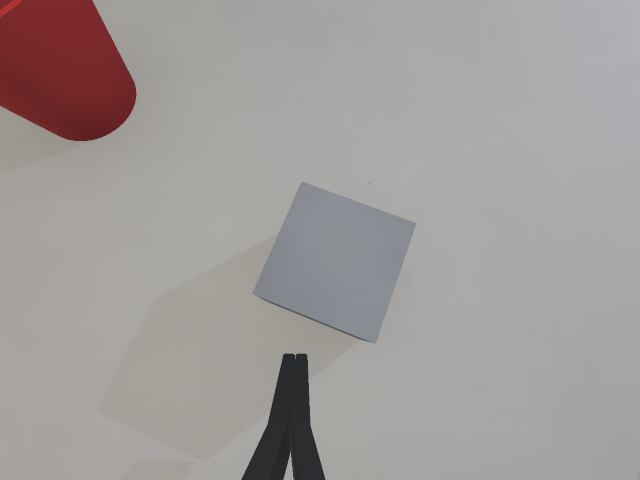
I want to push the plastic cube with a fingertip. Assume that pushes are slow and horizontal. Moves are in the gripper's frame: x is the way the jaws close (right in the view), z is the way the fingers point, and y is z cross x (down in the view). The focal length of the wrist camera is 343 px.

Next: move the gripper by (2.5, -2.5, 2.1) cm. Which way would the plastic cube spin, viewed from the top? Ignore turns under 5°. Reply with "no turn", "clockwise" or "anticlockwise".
anticlockwise

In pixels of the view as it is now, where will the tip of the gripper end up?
(358, 288)

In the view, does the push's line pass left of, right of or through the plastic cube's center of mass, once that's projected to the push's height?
Right of it

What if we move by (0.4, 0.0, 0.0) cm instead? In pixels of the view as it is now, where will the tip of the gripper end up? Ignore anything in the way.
(306, 369)

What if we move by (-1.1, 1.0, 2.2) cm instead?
(276, 349)
